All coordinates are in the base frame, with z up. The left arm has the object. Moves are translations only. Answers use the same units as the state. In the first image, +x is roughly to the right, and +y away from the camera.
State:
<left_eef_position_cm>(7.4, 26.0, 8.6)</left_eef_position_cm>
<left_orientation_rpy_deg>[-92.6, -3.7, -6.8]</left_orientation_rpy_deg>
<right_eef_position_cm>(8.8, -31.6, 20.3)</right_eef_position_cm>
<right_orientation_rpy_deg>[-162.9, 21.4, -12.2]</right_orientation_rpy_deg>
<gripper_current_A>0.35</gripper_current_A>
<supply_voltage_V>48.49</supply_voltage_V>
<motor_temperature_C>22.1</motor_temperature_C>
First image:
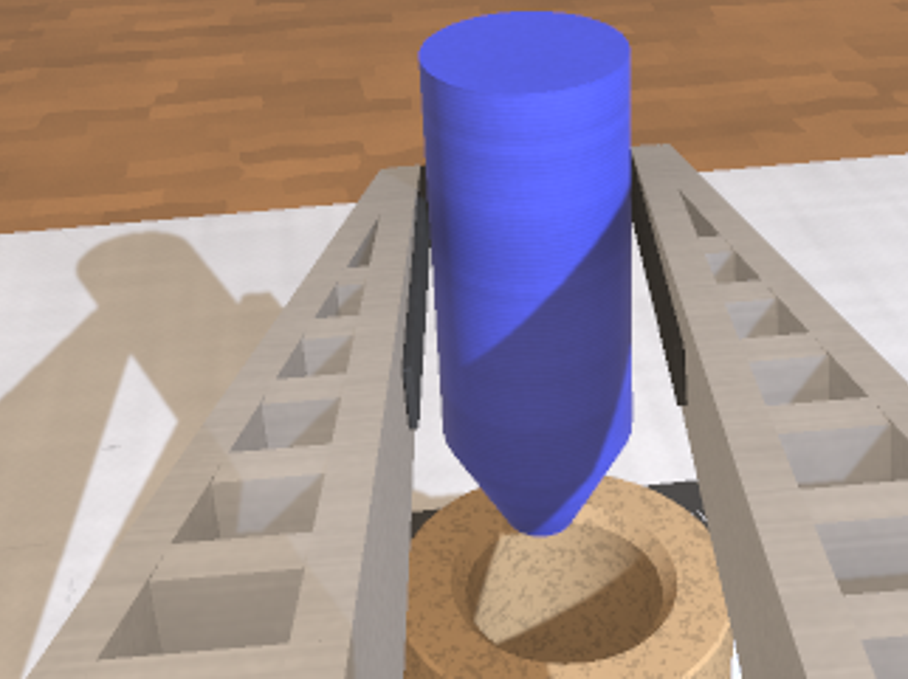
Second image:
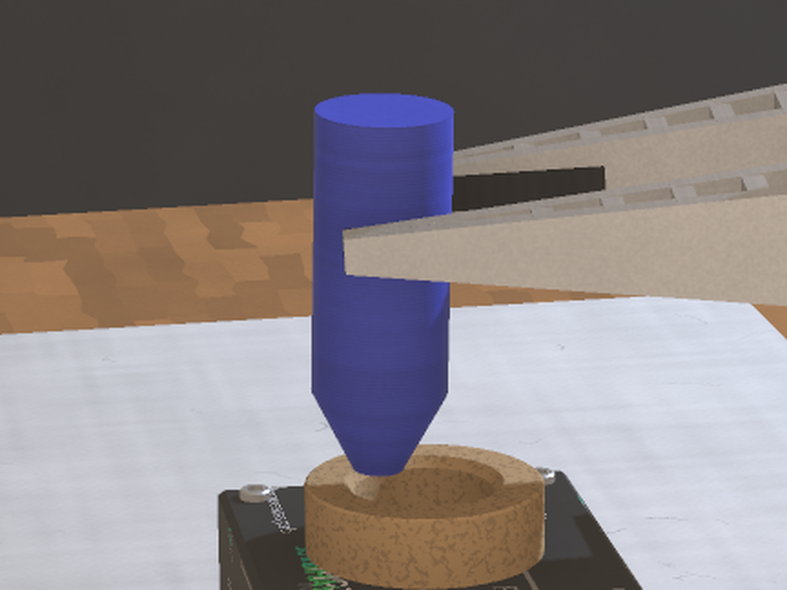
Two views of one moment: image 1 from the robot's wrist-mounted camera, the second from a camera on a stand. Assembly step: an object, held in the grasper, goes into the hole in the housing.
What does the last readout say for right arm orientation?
[-162.9, 21.4, -12.2]
